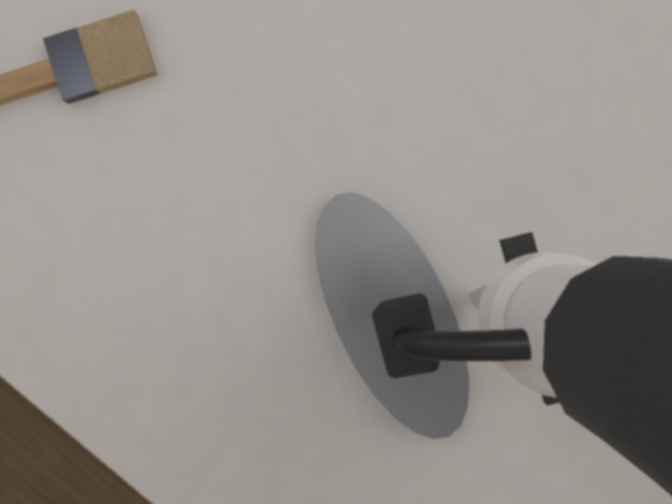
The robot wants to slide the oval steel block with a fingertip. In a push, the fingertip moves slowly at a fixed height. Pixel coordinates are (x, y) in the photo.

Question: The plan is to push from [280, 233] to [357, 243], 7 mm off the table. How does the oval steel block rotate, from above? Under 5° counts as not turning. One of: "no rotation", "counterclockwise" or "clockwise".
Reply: clockwise
